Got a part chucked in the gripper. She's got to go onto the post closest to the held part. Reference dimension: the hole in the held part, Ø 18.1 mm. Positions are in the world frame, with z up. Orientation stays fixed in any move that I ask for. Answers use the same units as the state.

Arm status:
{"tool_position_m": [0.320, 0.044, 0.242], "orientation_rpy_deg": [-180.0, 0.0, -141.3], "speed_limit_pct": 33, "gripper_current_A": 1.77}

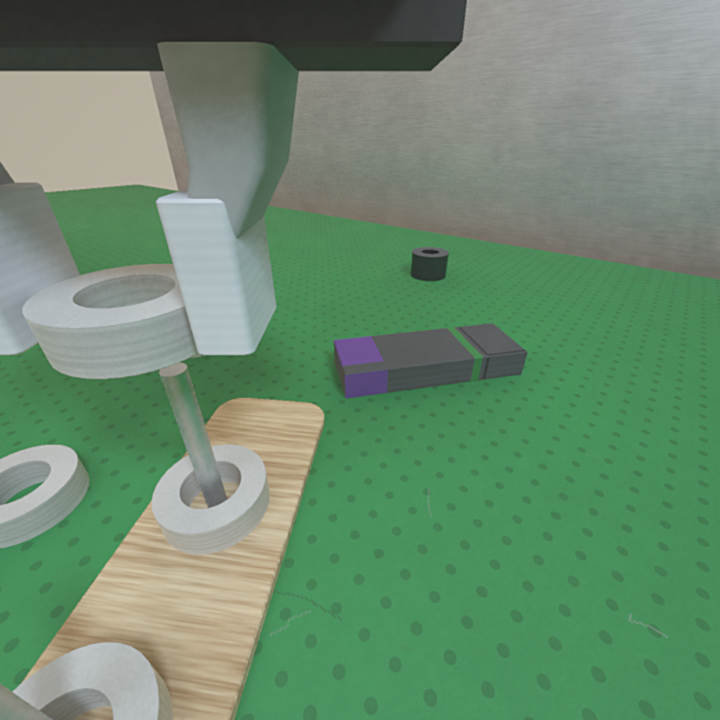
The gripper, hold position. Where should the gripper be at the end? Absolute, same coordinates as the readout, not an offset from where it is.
[0.320, 0.044, 0.242]
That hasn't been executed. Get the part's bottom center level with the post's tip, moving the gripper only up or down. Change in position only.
[0.000, 0.000, -0.012]
